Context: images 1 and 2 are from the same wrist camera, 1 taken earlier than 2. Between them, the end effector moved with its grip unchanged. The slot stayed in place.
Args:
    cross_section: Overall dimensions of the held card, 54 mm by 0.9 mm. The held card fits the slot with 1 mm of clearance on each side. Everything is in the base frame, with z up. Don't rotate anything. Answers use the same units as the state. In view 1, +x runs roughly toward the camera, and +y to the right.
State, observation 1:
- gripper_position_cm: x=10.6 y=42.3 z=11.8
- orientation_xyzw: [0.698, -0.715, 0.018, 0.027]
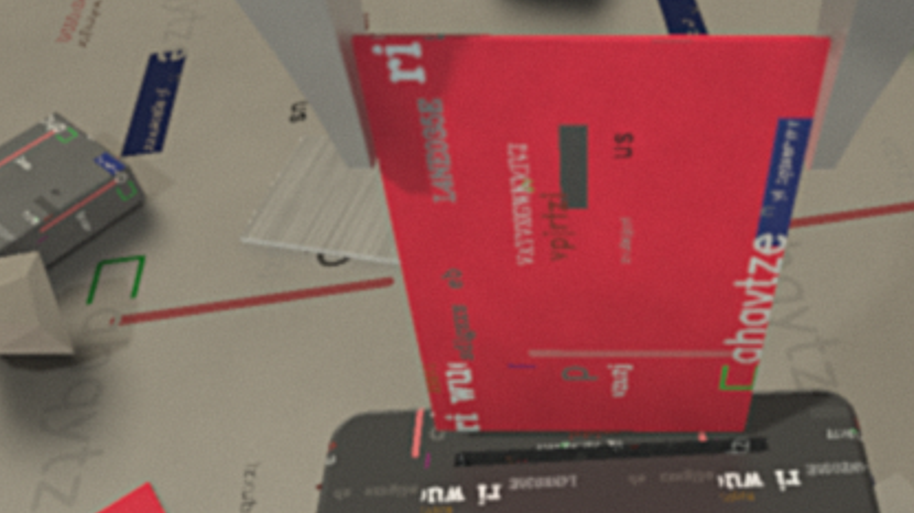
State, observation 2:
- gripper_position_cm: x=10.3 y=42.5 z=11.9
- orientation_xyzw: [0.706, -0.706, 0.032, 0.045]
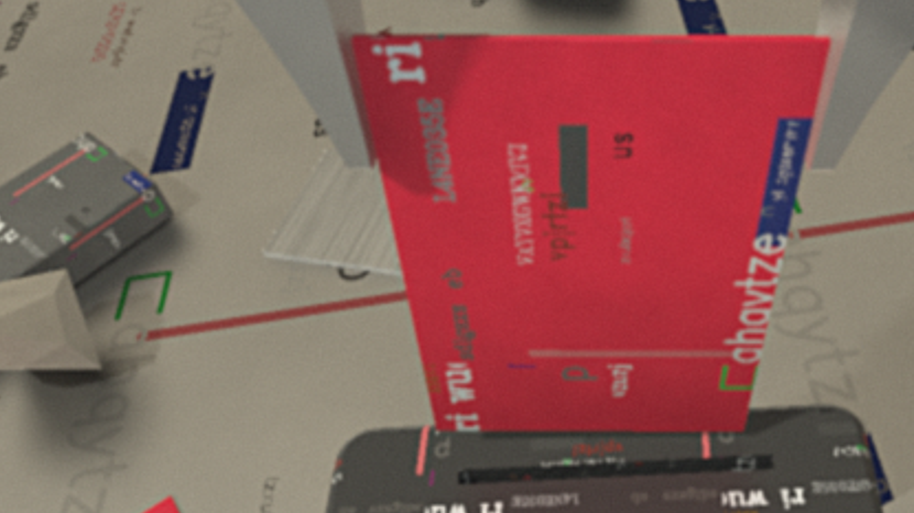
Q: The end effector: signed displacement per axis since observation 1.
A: x=-0.3 y=0.2 z=0.1
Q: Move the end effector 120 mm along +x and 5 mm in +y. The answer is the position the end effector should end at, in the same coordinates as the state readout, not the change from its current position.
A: x=22.3 y=43.0 z=11.9
